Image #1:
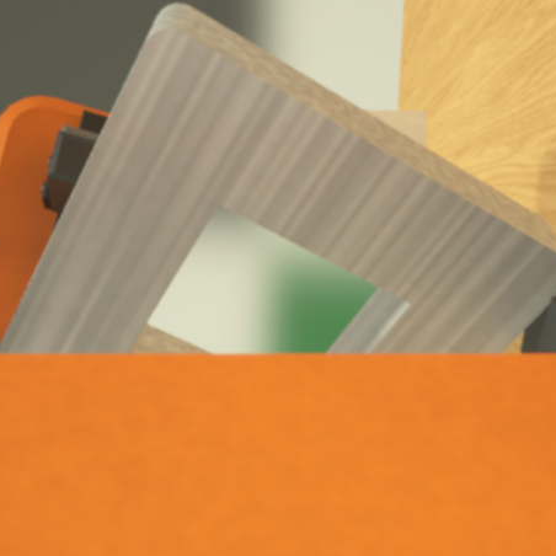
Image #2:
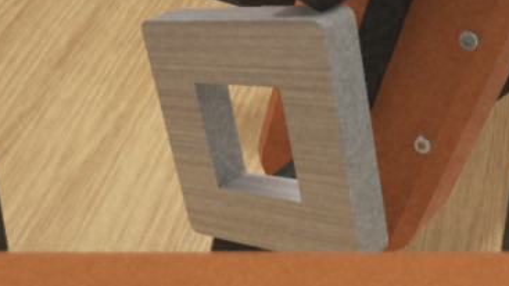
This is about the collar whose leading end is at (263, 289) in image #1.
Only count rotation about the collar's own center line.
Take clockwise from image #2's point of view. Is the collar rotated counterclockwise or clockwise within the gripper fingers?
counterclockwise
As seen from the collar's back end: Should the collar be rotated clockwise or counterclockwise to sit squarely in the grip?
counterclockwise
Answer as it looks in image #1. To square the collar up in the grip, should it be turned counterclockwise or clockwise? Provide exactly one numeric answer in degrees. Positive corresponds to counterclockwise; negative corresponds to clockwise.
+31
